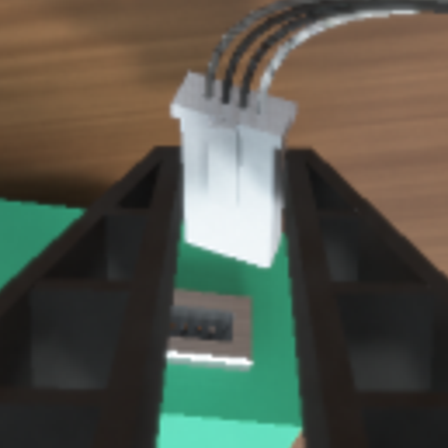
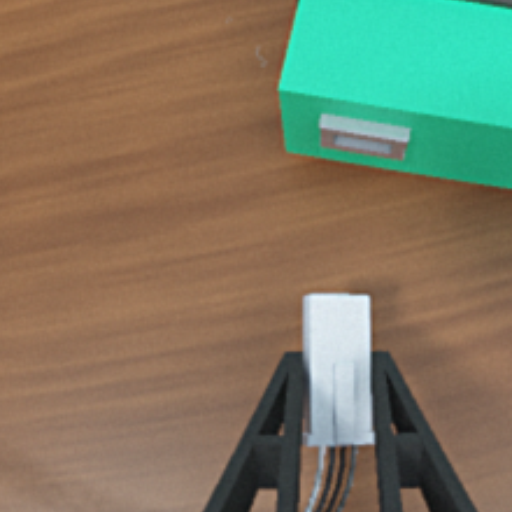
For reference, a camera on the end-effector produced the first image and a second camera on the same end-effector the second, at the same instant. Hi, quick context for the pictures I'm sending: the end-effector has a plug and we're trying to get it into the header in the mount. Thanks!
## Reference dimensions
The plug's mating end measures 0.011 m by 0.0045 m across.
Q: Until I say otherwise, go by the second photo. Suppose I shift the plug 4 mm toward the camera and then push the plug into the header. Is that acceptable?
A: Not yet. That move goes the wrong way. Swing the plug's tail end 11° left and 4° toward the camera, pivoting on its tip. Twist it 20° counterclockwise, as seen from its tail end. Move the plug 4 mm away from the camera. Then slide it straight in.
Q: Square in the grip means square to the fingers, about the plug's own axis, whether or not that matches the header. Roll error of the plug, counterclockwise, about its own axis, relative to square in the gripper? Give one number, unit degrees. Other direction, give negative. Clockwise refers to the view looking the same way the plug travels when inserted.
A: -21
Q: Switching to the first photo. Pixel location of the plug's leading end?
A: (232, 241)
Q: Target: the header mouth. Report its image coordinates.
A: (194, 322)
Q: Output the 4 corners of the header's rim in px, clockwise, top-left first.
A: (156, 303), (233, 311), (232, 342), (154, 334)
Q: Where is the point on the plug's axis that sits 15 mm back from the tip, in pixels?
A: (233, 167)
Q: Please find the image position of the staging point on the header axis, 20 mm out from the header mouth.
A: (219, 257)
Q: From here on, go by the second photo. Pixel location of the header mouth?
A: (362, 144)
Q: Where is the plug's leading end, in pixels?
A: (336, 295)
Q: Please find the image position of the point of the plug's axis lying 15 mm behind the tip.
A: (337, 379)
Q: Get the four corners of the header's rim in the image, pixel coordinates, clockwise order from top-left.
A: (333, 134), (392, 144), (390, 154), (333, 144)
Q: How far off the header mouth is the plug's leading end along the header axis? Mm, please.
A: 31 mm
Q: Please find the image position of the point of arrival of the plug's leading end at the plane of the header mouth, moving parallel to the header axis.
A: (364, 137)
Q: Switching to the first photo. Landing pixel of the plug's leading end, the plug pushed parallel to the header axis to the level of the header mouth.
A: (192, 346)
